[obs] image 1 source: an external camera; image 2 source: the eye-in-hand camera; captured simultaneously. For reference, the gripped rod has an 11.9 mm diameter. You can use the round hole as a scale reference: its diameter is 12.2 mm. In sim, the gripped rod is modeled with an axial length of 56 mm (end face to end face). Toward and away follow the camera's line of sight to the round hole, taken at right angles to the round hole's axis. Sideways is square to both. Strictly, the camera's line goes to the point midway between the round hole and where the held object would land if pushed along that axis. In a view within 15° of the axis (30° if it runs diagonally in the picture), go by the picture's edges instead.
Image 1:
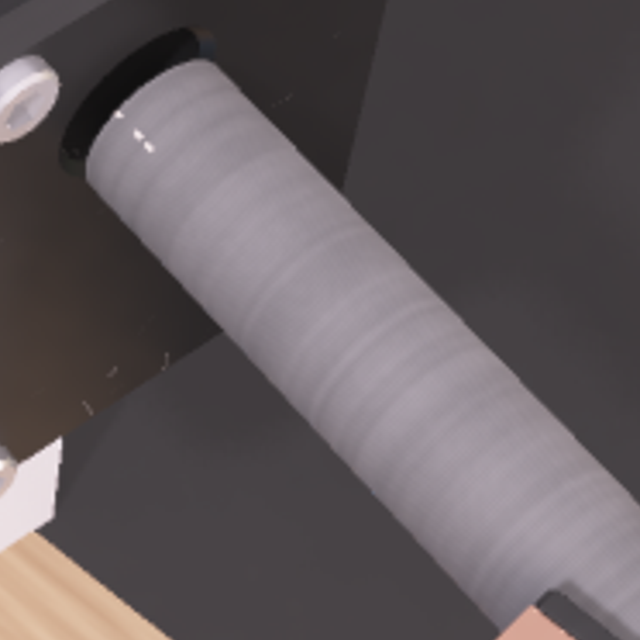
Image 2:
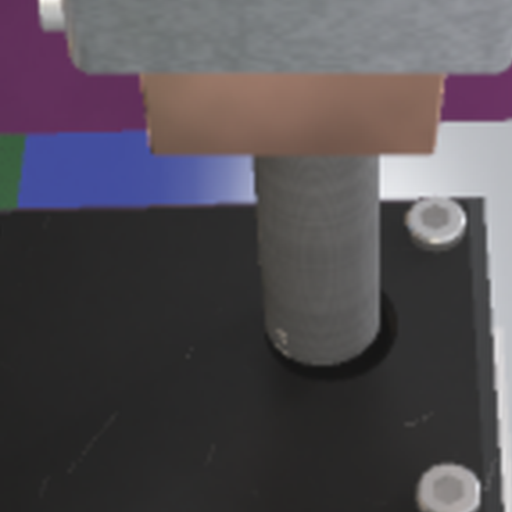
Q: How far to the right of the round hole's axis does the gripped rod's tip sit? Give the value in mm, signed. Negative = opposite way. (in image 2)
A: -0.8
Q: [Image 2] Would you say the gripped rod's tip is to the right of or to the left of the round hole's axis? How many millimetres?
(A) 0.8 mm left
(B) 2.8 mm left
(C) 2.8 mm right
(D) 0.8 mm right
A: A
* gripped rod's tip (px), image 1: (153, 126)
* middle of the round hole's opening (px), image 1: (137, 102)
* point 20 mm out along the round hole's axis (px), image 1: (327, 303)
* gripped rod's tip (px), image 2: (322, 316)
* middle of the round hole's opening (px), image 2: (330, 325)
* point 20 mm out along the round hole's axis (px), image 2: (323, 210)
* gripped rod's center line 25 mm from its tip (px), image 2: (316, 166)
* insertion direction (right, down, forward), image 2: [0.05, 0.61, 0.79]
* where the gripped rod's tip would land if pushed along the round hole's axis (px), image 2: (322, 325)
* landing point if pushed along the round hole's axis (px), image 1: (137, 109)
